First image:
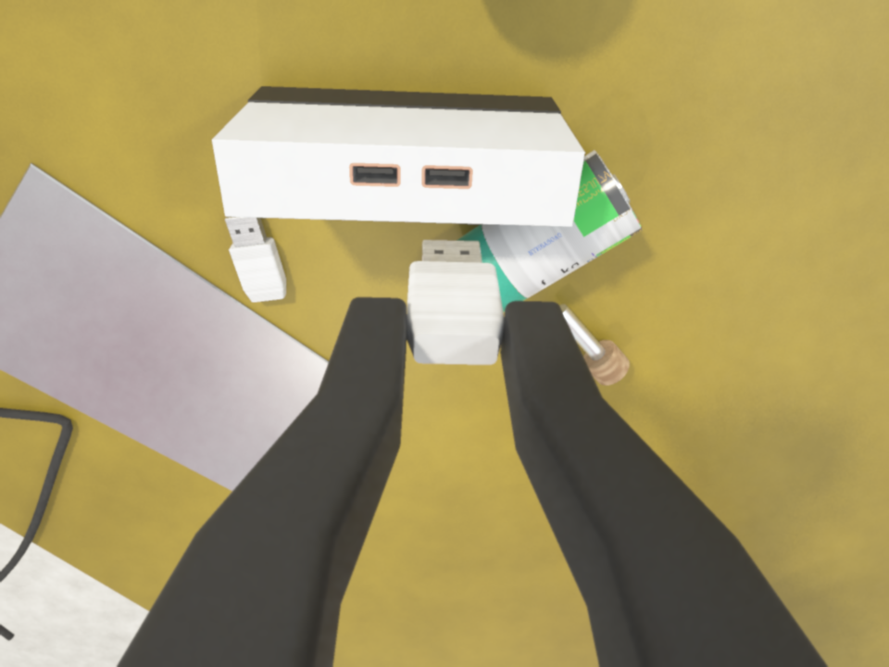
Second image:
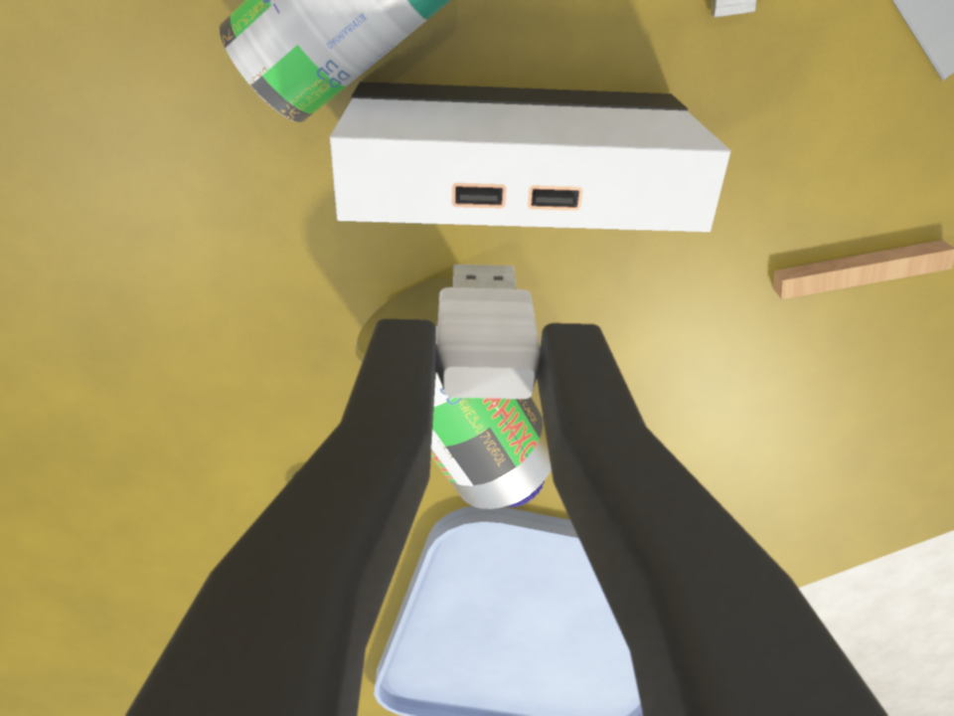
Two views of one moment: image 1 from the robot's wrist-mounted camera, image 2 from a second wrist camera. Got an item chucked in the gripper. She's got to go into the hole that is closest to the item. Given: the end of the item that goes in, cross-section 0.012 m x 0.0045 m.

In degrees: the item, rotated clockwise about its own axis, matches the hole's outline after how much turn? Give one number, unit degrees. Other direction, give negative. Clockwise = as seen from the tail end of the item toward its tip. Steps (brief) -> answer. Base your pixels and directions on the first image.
Across its tip, its midline runs from (422, 248) to (478, 250)
Matched to the hole, that would run from (422, 248) to (478, 250)
So it's rolled about 0°
So: 0

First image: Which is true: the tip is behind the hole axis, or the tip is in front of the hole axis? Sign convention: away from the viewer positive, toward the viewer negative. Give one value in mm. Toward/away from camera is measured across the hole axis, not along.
0.0
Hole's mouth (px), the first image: (447, 177)
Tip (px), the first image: (450, 249)
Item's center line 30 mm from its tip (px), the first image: (454, 327)
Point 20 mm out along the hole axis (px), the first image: (448, 205)
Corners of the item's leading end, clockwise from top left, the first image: (422, 239), (479, 241), (477, 259), (422, 258)
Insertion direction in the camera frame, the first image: [-0.02, -0.56, 0.83]
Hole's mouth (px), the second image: (478, 195)
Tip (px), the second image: (483, 274)
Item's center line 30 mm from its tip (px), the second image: (487, 358)
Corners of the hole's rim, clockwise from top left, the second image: (455, 185), (503, 187), (502, 205), (454, 203)
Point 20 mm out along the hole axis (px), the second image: (480, 226)
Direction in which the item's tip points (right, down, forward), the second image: [-0.02, -0.56, 0.83]
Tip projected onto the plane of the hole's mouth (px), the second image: (479, 195)
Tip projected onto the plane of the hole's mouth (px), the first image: (446, 177)
